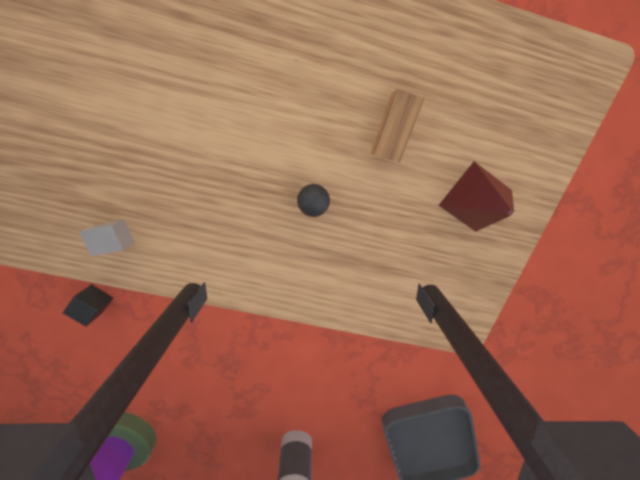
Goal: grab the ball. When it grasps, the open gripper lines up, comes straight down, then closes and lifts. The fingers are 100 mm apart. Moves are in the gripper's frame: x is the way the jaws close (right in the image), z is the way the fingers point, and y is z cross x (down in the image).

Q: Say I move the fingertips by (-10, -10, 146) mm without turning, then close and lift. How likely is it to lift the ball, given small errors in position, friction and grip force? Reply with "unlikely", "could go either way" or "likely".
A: could go either way

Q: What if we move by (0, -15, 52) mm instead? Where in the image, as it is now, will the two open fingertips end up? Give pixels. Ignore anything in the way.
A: (232, 225) and (392, 227)

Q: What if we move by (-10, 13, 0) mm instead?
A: (189, 314) and (394, 315)

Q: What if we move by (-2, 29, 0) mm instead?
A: (208, 341) and (404, 341)

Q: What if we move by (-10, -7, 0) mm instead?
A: (182, 276) and (396, 278)
